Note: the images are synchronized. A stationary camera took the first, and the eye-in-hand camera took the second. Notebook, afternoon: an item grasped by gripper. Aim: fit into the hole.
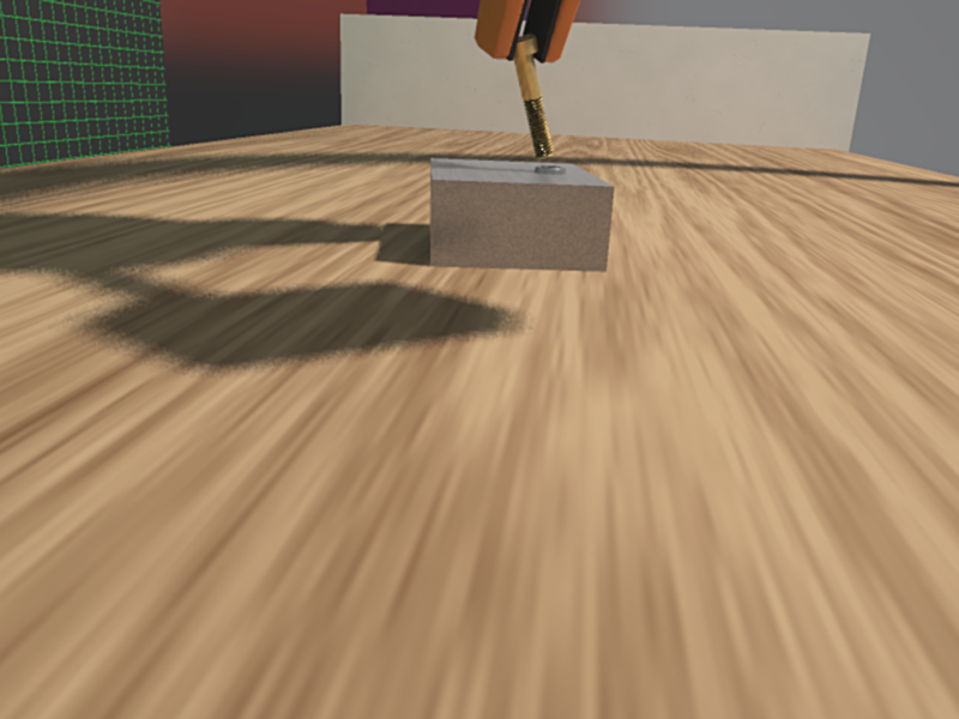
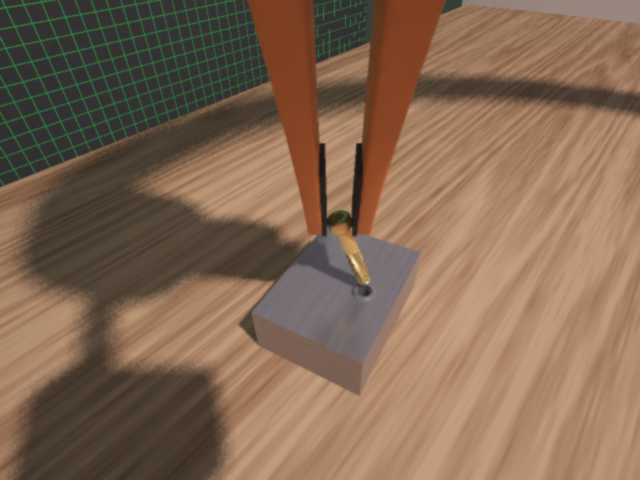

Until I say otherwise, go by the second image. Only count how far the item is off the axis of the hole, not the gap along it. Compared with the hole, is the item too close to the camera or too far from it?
Too far
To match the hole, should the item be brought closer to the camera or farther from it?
Closer
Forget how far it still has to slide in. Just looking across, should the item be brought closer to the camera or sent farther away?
closer
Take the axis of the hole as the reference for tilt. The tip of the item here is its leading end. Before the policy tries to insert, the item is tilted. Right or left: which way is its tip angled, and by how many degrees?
Right, 19 degrees
